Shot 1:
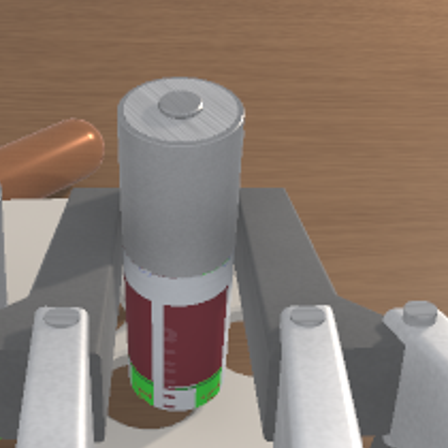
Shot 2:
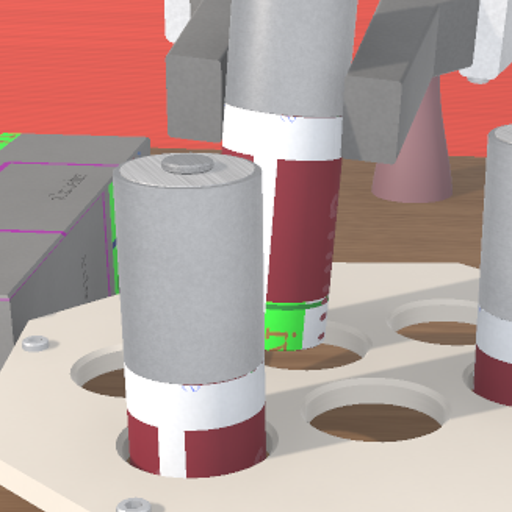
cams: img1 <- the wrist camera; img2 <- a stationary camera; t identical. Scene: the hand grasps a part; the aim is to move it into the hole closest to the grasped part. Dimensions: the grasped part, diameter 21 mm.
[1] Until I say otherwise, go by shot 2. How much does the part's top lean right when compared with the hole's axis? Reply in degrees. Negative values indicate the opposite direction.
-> 5.0
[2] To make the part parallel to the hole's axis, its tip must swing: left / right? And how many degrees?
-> right, 5.0°
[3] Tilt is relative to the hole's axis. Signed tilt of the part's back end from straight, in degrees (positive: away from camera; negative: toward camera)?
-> +4.5°
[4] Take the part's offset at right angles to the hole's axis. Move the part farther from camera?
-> Yes
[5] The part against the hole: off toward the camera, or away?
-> toward the camera
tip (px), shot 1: (176, 373)
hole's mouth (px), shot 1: (146, 386)
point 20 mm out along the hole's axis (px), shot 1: (152, 321)
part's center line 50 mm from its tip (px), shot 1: (179, 201)
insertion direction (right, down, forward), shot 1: [-0.07, 0.90, 0.43]
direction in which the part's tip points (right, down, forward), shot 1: [0.00, 0.86, 0.51]
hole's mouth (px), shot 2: (304, 343)
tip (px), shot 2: (267, 334)
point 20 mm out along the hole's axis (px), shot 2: (304, 239)
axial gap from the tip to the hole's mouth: 2.2 mm
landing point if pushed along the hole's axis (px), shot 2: (267, 345)
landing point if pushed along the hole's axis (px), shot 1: (176, 380)
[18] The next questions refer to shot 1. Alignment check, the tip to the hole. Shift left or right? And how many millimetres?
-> left, 6.3 mm
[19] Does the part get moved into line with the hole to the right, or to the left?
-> left
